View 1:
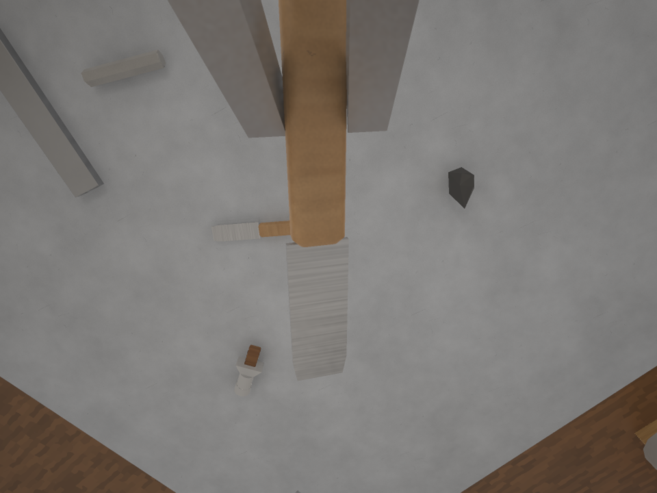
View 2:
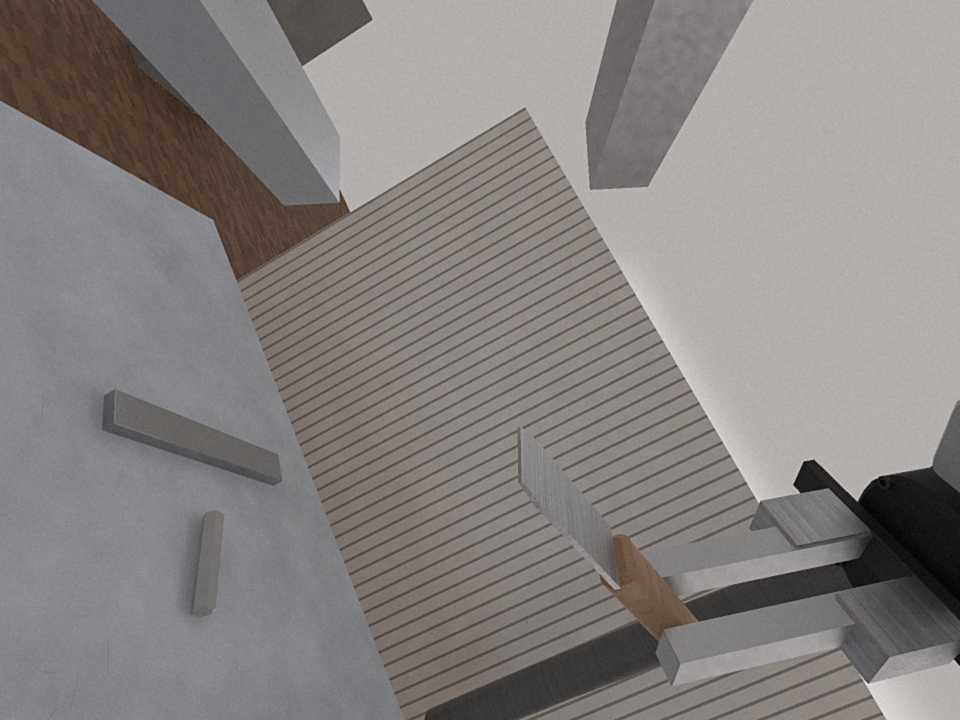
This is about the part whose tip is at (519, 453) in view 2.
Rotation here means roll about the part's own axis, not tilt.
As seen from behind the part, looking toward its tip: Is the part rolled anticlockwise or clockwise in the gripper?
Anticlockwise

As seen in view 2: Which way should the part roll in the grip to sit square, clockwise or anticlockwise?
Anticlockwise
